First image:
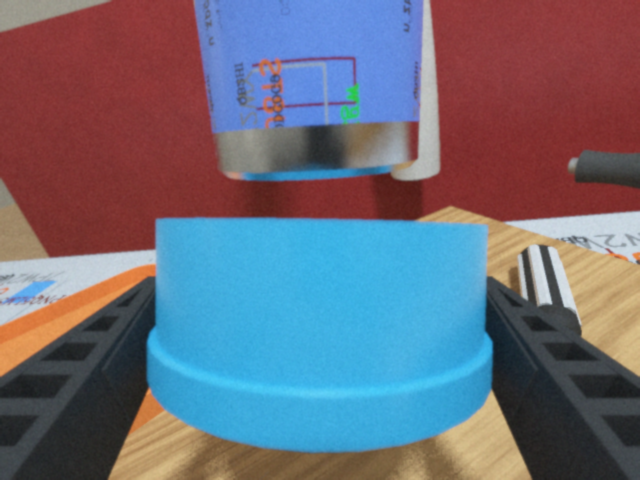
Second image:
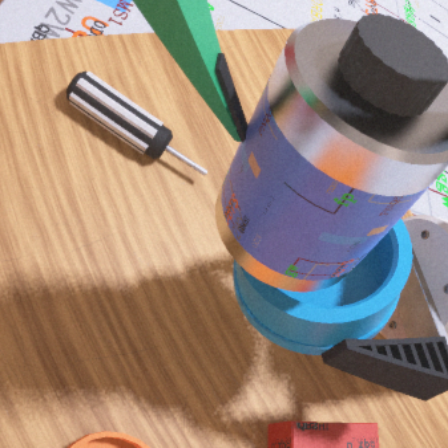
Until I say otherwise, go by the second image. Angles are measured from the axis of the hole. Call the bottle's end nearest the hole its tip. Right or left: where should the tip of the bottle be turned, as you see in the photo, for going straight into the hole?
right
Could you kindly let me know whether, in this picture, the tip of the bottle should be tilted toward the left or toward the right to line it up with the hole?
The tip should be tilted toward the right.
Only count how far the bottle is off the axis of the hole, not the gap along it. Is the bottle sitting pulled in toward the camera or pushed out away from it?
Pulled in toward the camera, 7.6 mm.
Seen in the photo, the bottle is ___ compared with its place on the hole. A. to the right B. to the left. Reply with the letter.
B
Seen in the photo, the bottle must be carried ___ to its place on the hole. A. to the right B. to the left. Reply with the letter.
A
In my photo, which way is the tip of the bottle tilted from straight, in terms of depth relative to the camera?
Toward the camera
